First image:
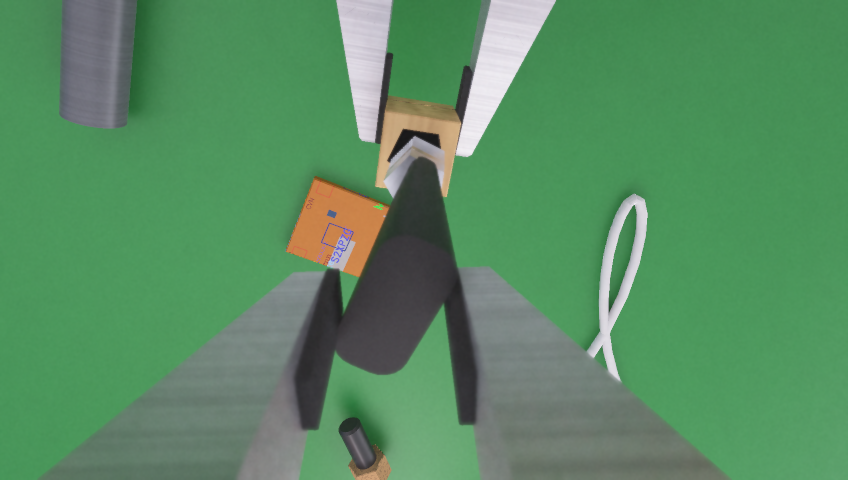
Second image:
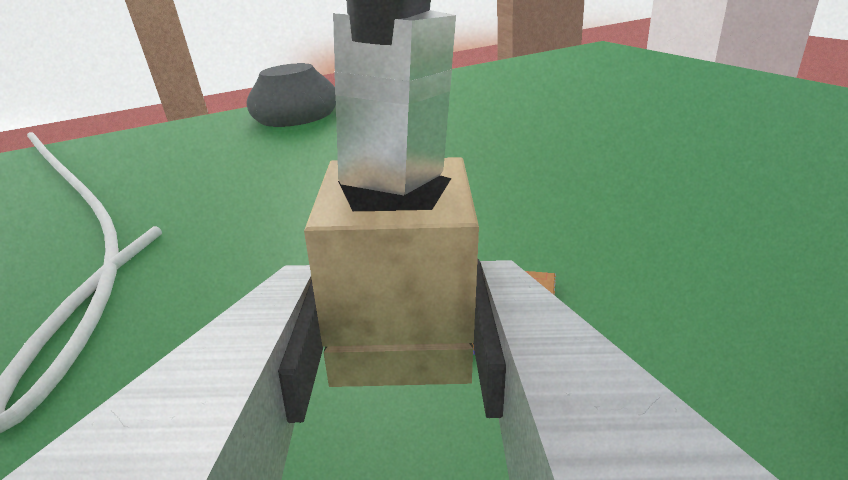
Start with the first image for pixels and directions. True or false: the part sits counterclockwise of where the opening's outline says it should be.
False.
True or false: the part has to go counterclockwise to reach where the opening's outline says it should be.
True.
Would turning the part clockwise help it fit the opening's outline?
No.
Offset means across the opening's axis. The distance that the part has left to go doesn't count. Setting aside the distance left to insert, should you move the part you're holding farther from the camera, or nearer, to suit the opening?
Nearer
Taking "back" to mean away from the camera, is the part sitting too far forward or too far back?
too far back
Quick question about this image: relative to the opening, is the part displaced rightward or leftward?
It's displaced rightward.
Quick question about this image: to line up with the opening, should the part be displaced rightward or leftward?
It should be displaced leftward.
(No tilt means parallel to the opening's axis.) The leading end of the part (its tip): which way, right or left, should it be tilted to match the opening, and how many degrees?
Left, 4.2°
